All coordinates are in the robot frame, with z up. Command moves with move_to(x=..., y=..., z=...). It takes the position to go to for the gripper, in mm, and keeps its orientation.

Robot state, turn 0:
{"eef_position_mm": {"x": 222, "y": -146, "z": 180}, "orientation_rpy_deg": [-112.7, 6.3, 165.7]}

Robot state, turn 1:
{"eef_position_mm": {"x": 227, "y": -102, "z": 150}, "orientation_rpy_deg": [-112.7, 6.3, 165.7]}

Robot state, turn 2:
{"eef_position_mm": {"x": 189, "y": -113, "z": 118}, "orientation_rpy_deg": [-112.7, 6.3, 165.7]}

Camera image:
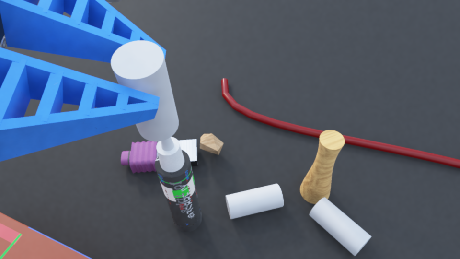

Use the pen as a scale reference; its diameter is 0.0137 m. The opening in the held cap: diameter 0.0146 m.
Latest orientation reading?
[-112.7, 6.3, 165.7]
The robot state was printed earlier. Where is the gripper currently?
{"x": 189, "y": -113, "z": 118}
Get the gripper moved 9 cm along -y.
move_to(x=189, y=-203, z=118)
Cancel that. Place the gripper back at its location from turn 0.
move_to(x=222, y=-146, z=180)
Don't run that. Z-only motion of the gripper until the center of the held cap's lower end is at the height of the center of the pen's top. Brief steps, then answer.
Now at {"x": 189, "y": -113, "z": 118}
Move by {"x": 0, "y": 0, "z": -27}
x: 189 + 0 = 189
y: -113 + 0 = -113
z: 118 - 27 = 91
=> move_to(x=189, y=-113, z=91)
